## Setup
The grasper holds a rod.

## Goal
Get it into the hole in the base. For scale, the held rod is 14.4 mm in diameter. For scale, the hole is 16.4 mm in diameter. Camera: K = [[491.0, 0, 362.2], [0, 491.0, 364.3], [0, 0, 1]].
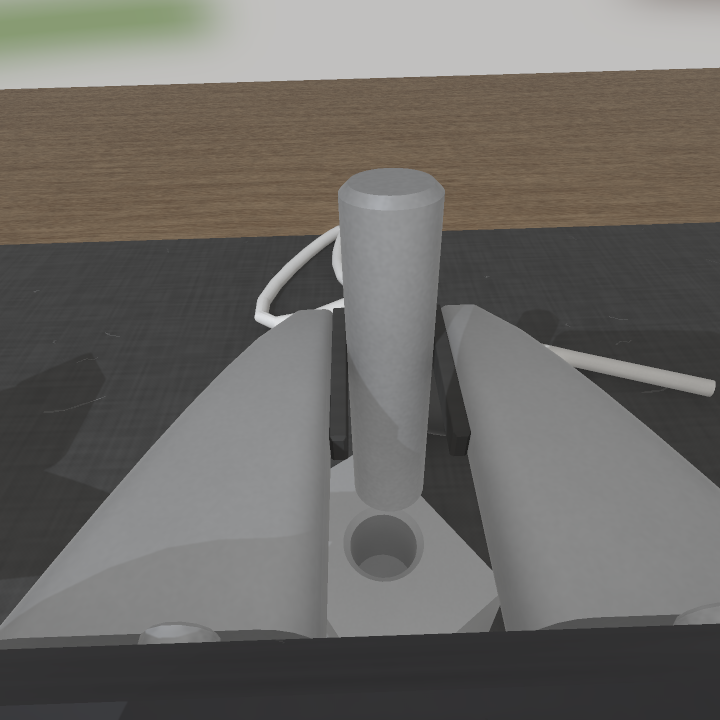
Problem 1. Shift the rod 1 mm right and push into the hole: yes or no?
No. That move goes the wrong way. Tilt the rod's tail end 5° to the near side, pivoting on its bottom. Move the rod 1 mm left. Then slide it straight in.

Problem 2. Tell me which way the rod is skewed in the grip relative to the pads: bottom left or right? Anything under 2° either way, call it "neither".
neither

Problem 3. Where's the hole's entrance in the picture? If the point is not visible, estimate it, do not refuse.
[383, 541]

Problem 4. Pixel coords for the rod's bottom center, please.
[388, 486]

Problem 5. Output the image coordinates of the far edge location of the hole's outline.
[384, 511]

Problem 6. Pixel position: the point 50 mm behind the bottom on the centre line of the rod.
[390, 272]

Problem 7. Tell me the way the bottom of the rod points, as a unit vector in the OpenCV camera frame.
[0.03, 0.79, 0.61]

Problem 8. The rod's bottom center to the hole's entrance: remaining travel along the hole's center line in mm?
23 mm

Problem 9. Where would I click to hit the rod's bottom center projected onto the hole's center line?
[384, 486]

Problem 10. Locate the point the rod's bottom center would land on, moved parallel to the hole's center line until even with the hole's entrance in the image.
[387, 541]
